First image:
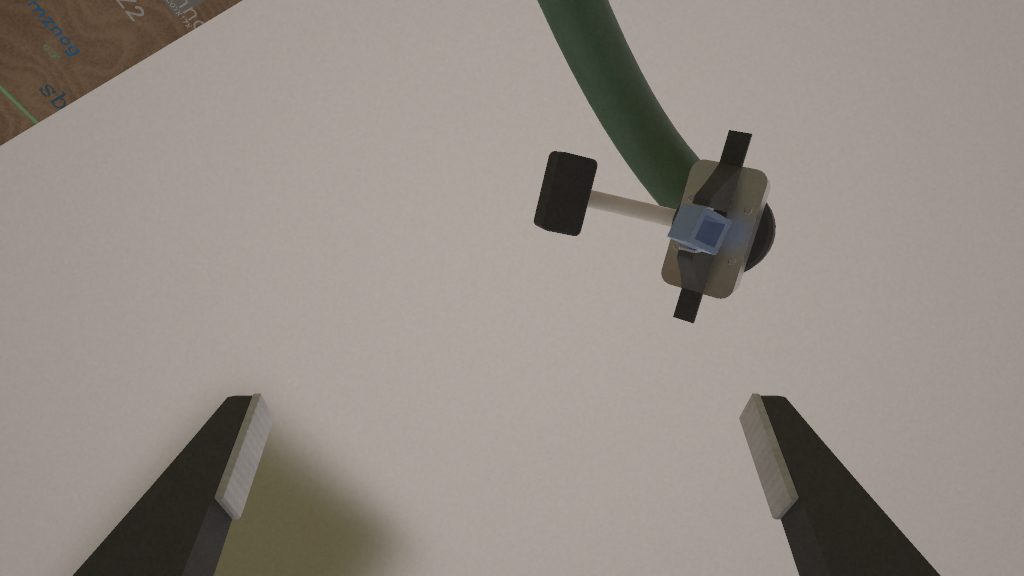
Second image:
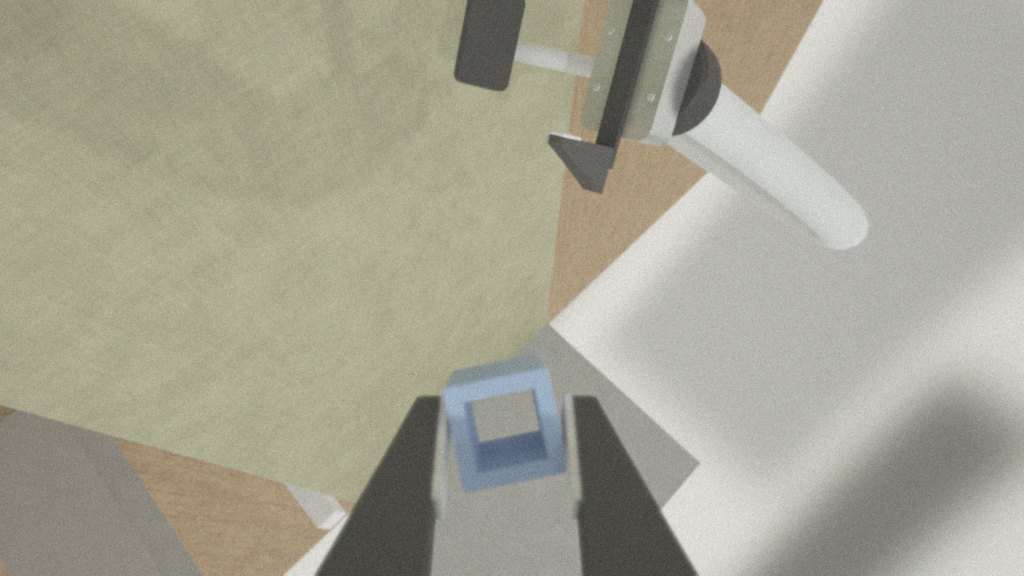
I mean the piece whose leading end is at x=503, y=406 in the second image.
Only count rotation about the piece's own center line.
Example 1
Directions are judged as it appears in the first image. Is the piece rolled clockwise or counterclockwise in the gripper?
Clockwise
